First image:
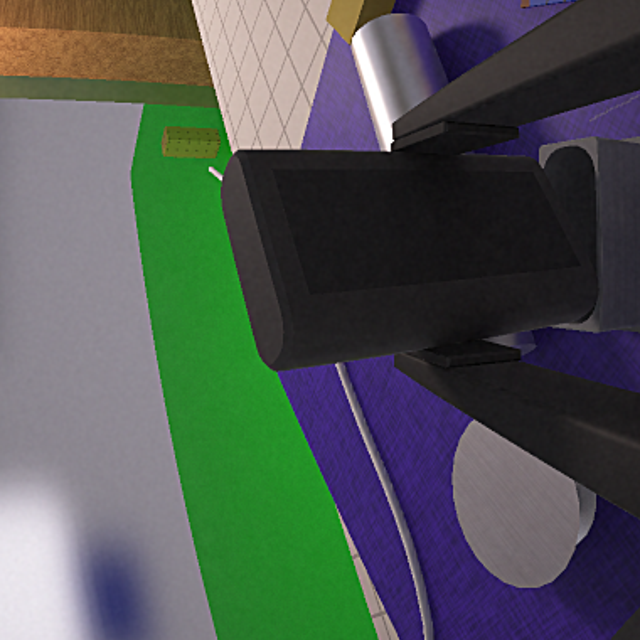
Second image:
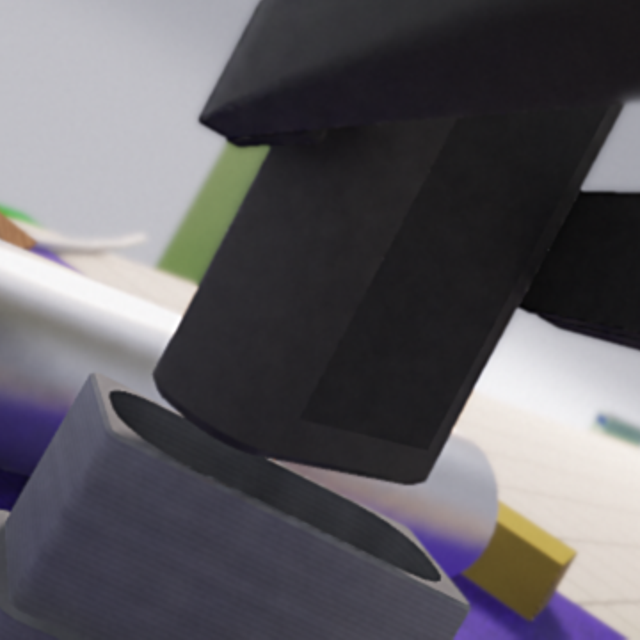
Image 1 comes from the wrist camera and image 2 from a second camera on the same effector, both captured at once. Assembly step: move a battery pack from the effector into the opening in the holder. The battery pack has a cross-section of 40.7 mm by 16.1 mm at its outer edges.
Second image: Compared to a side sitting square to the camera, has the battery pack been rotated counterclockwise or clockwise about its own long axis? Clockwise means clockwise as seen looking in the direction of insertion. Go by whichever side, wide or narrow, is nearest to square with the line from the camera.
clockwise
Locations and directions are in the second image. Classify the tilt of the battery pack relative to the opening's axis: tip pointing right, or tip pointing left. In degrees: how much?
right, 2°
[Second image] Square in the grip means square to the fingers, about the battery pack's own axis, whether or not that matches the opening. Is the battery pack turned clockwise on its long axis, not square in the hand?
no
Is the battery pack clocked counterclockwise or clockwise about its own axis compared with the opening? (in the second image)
counterclockwise
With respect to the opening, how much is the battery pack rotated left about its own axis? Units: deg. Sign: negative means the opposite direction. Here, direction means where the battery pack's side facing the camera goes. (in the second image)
-32
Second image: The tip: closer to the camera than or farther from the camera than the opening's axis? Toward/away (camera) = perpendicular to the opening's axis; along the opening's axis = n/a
farther
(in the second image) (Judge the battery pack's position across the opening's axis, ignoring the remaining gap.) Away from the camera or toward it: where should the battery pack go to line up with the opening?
Toward it
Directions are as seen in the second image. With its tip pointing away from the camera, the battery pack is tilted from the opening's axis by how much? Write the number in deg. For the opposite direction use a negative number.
1
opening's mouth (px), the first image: [569, 234]
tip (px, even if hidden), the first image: [550, 236]
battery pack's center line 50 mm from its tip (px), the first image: [363, 248]
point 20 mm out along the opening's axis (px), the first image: [507, 234]
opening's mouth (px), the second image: [276, 484]
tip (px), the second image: [293, 437]
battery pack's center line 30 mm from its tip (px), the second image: [421, 194]
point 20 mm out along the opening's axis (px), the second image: [369, 324]
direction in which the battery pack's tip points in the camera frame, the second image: [-0.46, 0.89, 0.03]
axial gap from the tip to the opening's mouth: 5 mm
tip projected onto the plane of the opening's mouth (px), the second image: [270, 477]
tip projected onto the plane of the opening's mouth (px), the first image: [564, 236]
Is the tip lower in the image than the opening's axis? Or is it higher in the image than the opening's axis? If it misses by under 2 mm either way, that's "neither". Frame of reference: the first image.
neither
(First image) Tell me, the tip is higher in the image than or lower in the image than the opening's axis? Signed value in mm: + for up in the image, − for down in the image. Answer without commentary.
0
